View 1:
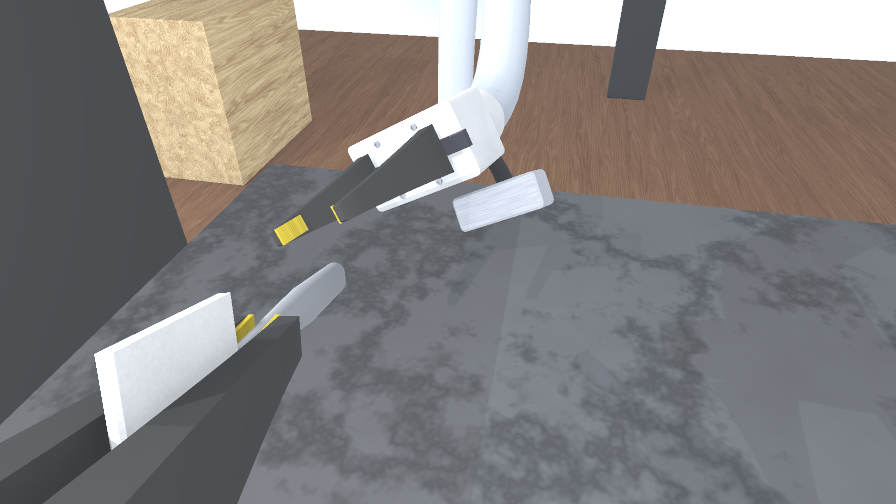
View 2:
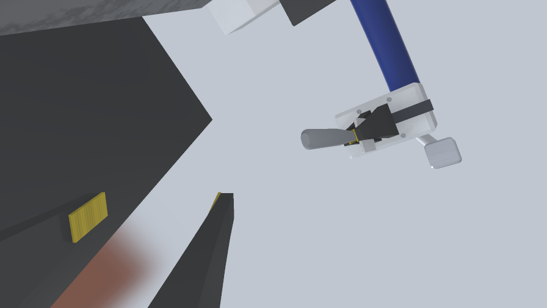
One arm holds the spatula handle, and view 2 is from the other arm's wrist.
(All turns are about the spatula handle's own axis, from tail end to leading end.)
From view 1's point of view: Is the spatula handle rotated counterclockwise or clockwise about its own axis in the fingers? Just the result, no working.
counterclockwise
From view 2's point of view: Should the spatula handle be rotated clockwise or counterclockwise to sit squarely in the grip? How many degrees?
counterclockwise, 5°
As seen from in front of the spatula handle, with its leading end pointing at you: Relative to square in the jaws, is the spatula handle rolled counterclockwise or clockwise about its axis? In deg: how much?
clockwise, 5°
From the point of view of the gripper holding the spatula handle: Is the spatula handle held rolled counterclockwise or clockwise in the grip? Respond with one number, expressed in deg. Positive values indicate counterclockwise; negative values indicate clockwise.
5
